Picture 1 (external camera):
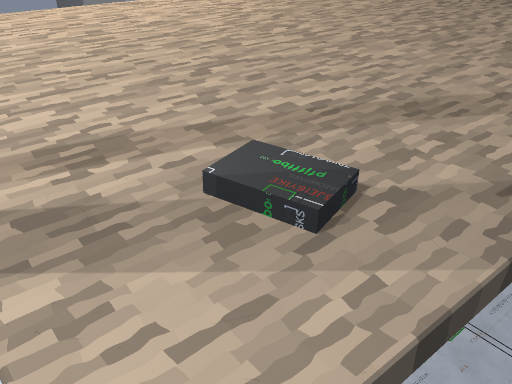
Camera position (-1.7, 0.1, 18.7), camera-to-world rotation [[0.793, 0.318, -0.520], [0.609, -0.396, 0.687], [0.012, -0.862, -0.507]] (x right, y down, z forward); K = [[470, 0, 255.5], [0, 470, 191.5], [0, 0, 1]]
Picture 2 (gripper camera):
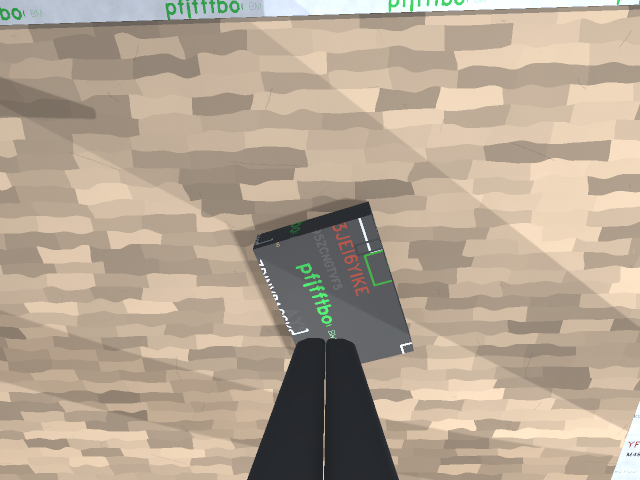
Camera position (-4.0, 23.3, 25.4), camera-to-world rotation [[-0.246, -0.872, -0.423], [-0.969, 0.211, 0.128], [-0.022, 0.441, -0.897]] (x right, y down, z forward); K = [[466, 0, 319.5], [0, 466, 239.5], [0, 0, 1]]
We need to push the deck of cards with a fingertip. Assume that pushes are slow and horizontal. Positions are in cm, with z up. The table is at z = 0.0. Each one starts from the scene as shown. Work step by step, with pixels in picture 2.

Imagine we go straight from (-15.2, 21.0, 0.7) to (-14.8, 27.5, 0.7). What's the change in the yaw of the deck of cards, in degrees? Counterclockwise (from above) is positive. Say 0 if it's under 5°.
Center of mass: (337, 294)
Path: (415, 211) to (304, 228)
Looking along the push, its line passes 4.6 cm right of the center of mass.
Pushing on the right turns it counterclockwise.
Answer: 36

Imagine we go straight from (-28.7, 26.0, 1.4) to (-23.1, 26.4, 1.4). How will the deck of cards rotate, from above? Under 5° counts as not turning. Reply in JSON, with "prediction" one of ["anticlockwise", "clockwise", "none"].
Center of mass: (337, 294)
Path: (376, 405) to (354, 343)
The line of the push goes through the center of mass.
That leaves almost no lever to turn it.
Answer: {"prediction": "none"}

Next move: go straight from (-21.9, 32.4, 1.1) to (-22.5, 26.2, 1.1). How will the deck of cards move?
Center of mass: (337, 294)
Path: (259, 344) to (353, 333)
Looking along the push, its line passes 3.0 cm right of the center of mass.
Pushing on the right turns it counterclockwise.
Answer: It slides, and turns counterclockwise by about 35° (seen from above).

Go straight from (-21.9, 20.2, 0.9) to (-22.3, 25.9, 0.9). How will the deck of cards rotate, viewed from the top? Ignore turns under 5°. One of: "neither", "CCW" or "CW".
Center of mass: (337, 294)
Path: (446, 306) to (358, 328)
Looking along the push, its line passes 3.0 cm left of the center of mass.
Pushing on the left turns it clockwise.
Answer: CW

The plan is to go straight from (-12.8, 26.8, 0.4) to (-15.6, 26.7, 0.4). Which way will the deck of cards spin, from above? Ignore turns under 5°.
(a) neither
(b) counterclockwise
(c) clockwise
Center of mass: (337, 294)
Path: (307, 193) to (321, 236)
Looking along the push, its line passes 0.1 cm left of the center of mass.
That leaves almost no lever to turn it.
Answer: a

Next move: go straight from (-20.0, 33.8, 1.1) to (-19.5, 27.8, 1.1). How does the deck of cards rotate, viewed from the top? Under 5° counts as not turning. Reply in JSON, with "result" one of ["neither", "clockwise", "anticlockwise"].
Center of mass: (337, 294)
Path: (229, 324) to (319, 300)
The line of the push goes through the center of mass.
That leaves almost no lever to turn it.
Answer: {"result": "neither"}

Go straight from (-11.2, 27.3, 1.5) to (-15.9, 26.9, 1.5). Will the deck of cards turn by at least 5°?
Center of mass: (337, 294)
Path: (290, 175) to (318, 249)
The line of the push goes through the center of mass.
That leaves almost no lever to turn it.
Answer: No
